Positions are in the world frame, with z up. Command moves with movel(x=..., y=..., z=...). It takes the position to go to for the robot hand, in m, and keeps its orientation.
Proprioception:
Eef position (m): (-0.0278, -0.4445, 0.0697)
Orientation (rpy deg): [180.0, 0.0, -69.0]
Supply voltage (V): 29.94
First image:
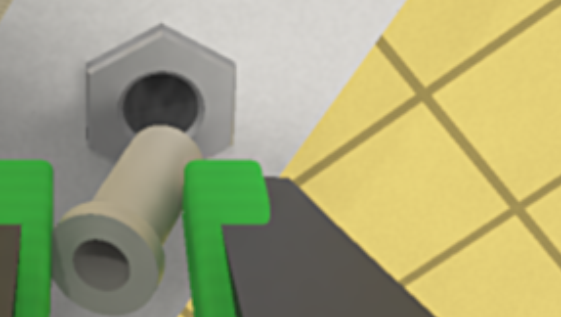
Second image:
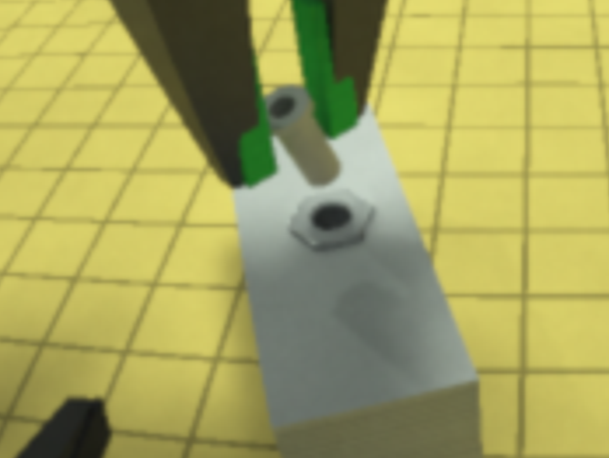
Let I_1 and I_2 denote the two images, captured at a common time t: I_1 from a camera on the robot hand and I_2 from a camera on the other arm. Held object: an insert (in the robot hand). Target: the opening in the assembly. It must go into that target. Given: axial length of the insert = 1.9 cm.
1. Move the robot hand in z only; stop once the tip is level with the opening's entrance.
movel(x=-0.0278, y=-0.4445, z=0.0591)
